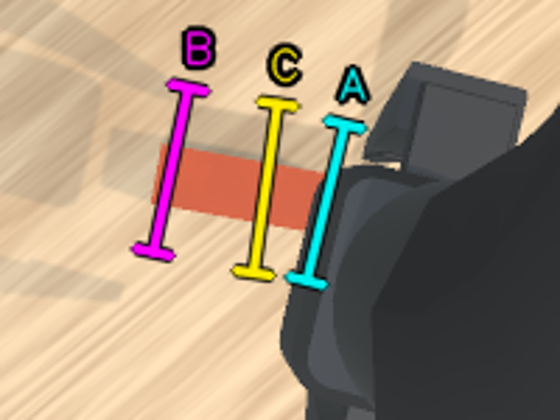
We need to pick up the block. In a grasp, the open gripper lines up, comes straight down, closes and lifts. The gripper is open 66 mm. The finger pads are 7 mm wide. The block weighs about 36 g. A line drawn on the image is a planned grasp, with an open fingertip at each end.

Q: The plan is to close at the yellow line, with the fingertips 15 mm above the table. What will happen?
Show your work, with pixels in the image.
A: Open fingertips: [253, 273] and [277, 104]
Way in: clear.
The fingers overlap it by 11 mm from their tips.
Width at the pads: 22 mm
Once gripped, the pads press on it head-on.
Weight: about 36 g
Center of mass: [239, 189], 10 mm horizontally from the middle of where it's gripped
The pads can hold that.
Answer: It's held firmly, and lifts cleanly.
